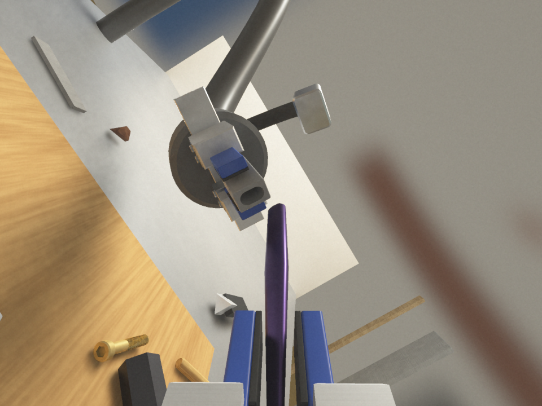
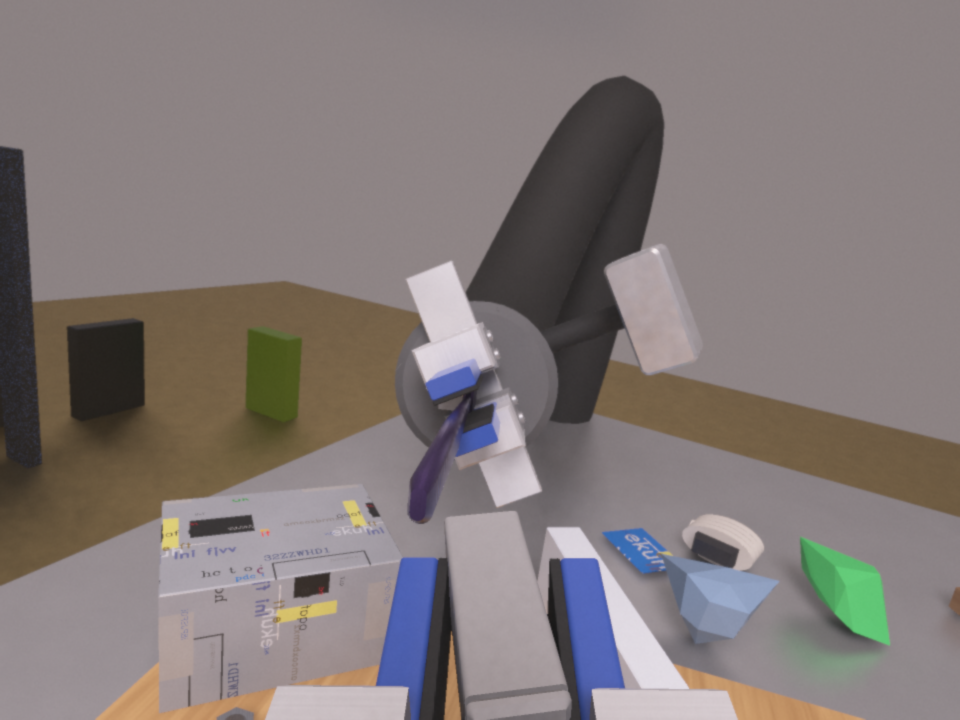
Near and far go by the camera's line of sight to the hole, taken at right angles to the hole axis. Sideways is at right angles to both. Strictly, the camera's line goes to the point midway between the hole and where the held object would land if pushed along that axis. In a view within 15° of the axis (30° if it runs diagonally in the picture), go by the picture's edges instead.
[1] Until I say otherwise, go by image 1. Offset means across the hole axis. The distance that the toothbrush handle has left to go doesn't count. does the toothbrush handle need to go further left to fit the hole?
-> yes
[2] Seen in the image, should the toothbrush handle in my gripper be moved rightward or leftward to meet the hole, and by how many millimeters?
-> Leftward, 7.1 mm
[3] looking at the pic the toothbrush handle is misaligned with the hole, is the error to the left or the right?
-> to the right
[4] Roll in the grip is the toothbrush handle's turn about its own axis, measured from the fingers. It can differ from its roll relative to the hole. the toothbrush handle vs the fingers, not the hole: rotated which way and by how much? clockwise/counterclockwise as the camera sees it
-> counterclockwise, 27°
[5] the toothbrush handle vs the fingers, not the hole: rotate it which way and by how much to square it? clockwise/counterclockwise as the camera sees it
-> clockwise, 27°
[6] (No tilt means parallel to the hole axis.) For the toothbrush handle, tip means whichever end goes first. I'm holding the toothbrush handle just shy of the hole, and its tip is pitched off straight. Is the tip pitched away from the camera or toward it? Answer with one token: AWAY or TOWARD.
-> AWAY
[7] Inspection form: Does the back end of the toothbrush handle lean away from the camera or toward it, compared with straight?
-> The back end leans 14° toward the camera.
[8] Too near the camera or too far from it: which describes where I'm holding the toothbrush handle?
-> Too far from it.
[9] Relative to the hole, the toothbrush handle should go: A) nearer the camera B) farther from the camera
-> A
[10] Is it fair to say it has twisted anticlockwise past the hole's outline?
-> Yes
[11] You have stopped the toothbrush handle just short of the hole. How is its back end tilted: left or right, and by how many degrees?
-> Left, 16°
